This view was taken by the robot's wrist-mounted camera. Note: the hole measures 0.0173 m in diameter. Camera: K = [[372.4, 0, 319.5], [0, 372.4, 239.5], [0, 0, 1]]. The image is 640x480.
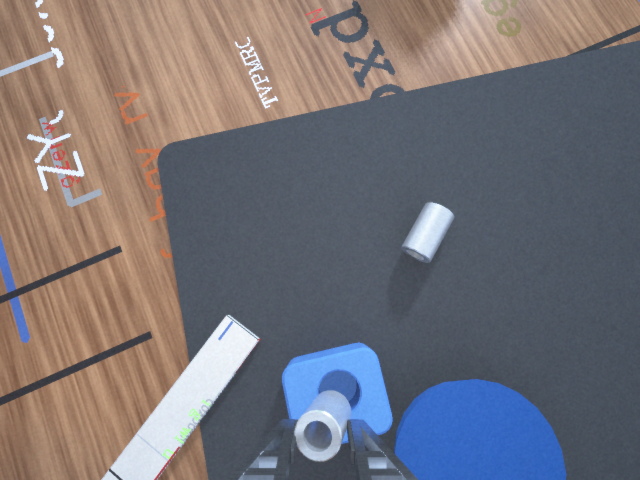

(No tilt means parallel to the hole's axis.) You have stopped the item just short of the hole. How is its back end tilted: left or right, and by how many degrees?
Left, 11°
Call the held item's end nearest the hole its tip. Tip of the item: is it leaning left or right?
Right.
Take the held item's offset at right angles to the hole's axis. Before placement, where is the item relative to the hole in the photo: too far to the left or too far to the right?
It's too far to the left.
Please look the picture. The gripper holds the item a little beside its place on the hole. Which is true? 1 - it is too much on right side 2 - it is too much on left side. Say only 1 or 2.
2
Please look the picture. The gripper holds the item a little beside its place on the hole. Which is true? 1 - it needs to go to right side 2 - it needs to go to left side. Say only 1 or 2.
1
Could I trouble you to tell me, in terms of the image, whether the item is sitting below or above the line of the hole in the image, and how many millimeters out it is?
Below, 5.0 mm
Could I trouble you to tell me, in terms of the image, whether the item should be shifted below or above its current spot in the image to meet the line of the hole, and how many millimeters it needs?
Above, 5.0 mm
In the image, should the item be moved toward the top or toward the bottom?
Top
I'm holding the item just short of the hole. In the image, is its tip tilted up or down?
Up
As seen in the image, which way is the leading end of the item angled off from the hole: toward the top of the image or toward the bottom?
top
